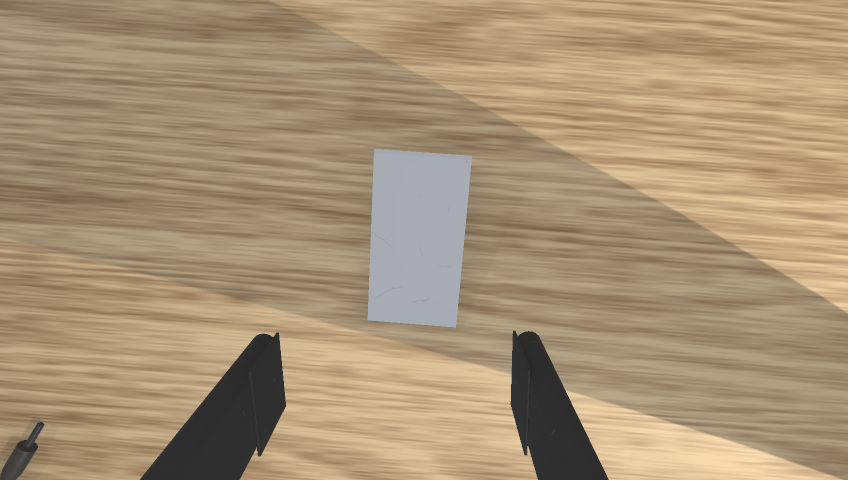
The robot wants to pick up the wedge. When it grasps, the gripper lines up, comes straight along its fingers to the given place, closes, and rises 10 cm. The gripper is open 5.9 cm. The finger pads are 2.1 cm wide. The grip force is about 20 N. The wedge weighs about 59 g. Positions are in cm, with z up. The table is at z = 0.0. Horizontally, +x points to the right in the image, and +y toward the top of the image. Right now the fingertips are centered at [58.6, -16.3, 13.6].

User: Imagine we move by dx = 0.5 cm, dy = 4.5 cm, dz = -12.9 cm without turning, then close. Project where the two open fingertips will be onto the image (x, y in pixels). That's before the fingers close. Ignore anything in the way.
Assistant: [368, 222] and [480, 220]

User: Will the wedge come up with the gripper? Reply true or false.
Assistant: true
